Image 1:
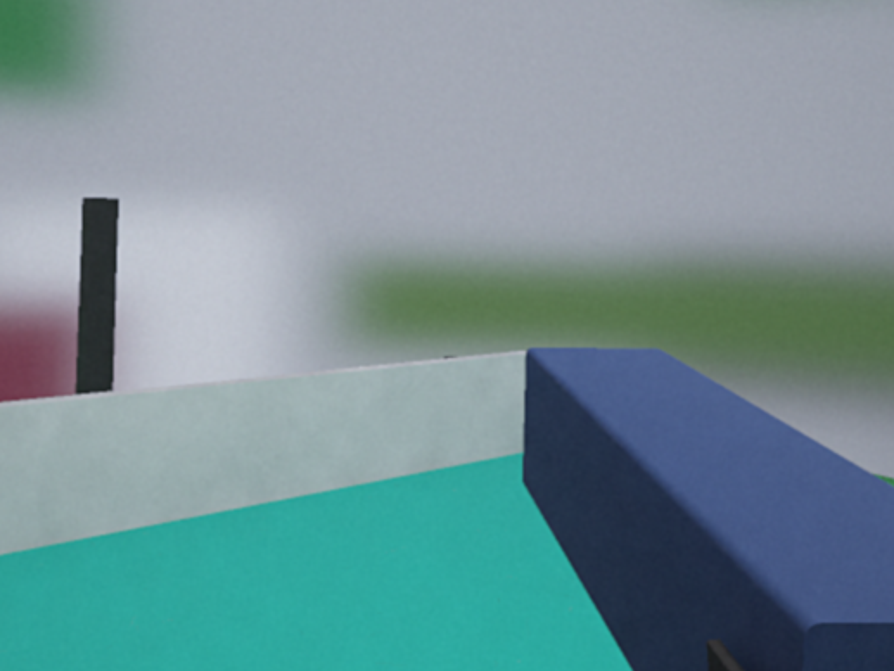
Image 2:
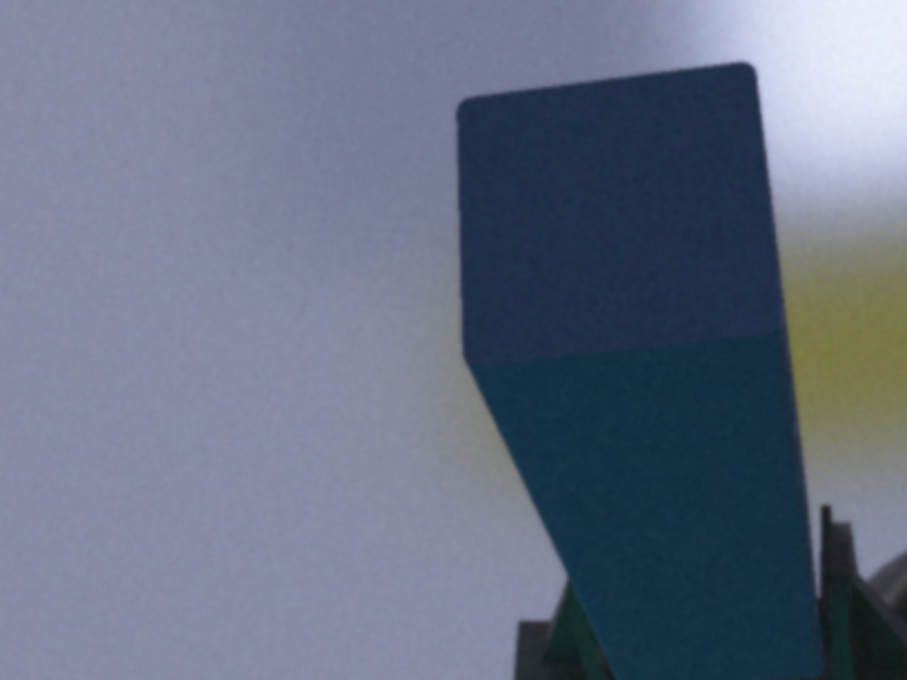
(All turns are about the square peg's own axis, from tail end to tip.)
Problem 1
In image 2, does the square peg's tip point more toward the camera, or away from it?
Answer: toward

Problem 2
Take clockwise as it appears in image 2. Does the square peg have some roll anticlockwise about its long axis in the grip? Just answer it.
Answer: yes
